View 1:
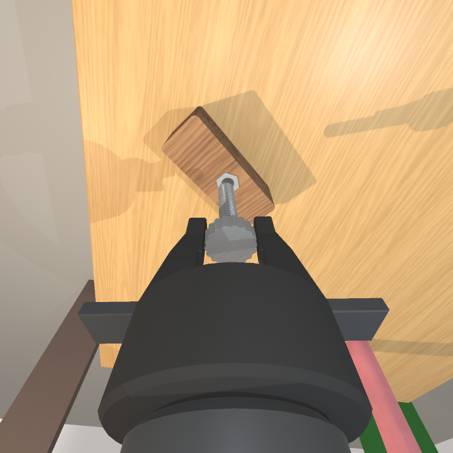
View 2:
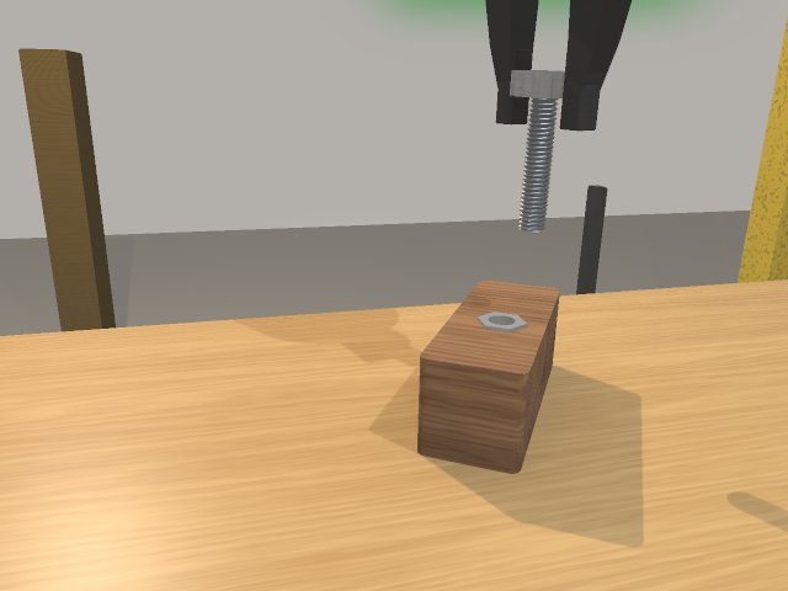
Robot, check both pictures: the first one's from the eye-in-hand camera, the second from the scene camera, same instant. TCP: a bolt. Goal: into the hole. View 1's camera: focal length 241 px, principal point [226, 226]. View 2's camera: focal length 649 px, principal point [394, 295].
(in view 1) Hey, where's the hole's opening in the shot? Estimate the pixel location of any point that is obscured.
[227, 183]

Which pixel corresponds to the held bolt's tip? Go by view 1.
[225, 189]

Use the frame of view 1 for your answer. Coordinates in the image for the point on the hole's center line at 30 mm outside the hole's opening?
[227, 199]

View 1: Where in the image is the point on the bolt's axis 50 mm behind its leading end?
[229, 228]

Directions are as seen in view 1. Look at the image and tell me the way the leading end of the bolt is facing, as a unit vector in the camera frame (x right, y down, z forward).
[-0.04, -0.59, 0.80]

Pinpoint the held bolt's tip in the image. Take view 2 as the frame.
[531, 229]

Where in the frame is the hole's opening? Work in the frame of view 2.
[501, 320]

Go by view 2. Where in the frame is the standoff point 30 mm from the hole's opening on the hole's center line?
[506, 255]

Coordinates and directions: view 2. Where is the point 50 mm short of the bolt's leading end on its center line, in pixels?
[543, 113]

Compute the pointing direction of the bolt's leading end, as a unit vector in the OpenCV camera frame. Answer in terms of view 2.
[-0.02, 0.93, 0.36]

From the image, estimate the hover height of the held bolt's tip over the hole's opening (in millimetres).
39.6 mm

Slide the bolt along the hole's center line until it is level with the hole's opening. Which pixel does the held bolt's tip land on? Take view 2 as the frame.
[524, 314]

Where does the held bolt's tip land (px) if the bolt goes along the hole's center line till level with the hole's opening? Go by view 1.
[226, 169]

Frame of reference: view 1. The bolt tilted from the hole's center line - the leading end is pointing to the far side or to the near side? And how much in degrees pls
near side, 1°

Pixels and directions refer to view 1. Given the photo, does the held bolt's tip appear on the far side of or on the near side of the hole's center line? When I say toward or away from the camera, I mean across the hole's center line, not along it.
near side

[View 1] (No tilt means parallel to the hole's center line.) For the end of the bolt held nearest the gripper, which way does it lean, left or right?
right

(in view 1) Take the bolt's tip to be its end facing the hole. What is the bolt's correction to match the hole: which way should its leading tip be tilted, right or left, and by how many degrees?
Right, 3 degrees

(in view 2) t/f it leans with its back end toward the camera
true

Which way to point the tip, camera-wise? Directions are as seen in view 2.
Toward the camera.

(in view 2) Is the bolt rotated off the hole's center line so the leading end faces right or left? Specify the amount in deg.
left, 1°
